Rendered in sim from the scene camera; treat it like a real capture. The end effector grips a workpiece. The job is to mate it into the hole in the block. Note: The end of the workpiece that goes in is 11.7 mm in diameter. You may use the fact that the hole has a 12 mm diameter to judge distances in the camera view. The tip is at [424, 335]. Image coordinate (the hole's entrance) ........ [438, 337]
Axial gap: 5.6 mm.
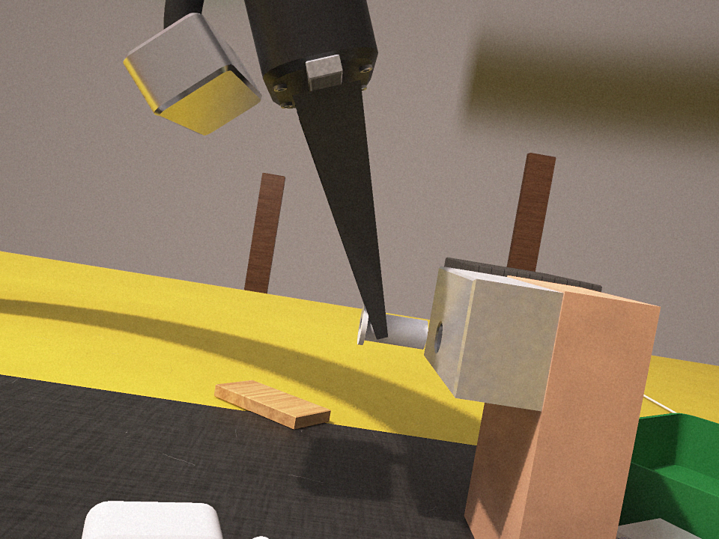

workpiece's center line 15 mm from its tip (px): [388, 329]
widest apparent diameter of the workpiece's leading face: 29 px
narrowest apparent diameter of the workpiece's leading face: 5 px
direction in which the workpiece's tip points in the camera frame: [0.99, 0.16, 0.06]
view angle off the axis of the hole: 79 degrees
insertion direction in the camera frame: [0.99, 0.16, 0.06]
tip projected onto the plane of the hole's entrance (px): [438, 337]
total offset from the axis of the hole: 0 mm
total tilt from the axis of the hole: 0 degrees
